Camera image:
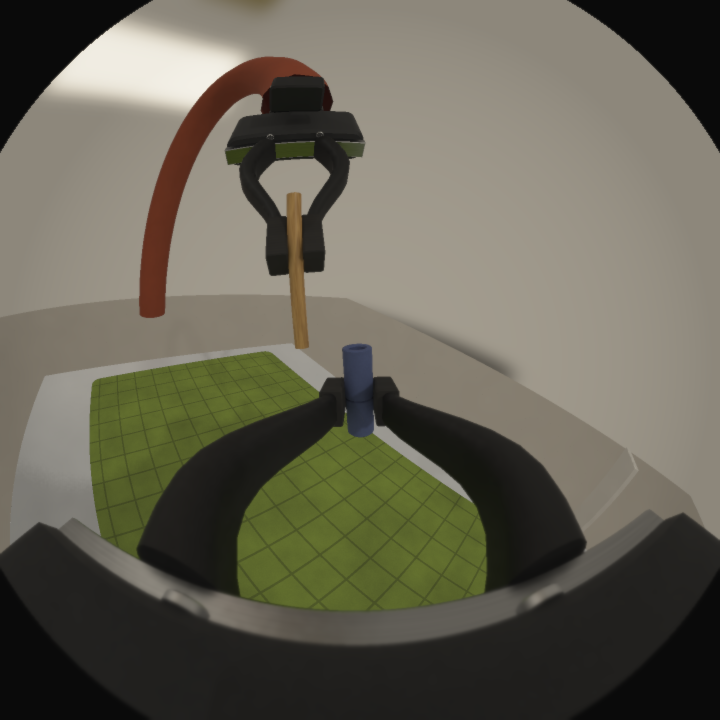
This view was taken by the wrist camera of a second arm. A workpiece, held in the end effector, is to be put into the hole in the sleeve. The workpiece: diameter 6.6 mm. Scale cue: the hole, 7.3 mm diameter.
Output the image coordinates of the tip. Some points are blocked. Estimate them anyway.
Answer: (302, 347)
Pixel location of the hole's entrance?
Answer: (357, 347)
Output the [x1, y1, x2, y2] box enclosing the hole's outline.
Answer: [348, 345, 365, 349]
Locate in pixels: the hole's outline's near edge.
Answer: (358, 349)
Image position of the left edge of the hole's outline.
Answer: (348, 347)
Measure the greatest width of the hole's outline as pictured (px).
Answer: 16
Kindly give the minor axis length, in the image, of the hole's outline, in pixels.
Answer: 4
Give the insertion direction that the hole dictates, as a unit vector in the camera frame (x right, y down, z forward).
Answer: [0.04, 0.95, 0.31]
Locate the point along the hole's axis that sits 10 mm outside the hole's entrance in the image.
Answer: (355, 324)
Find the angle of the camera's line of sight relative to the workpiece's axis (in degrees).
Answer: 76
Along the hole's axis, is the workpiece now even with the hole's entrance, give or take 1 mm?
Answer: Yes
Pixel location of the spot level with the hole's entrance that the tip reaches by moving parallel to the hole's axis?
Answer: (302, 347)
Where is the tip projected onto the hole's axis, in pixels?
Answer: (356, 346)
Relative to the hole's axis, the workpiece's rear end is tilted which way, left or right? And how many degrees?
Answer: 0°
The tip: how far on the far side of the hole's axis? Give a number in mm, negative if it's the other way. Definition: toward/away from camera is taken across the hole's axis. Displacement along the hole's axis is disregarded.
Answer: 7
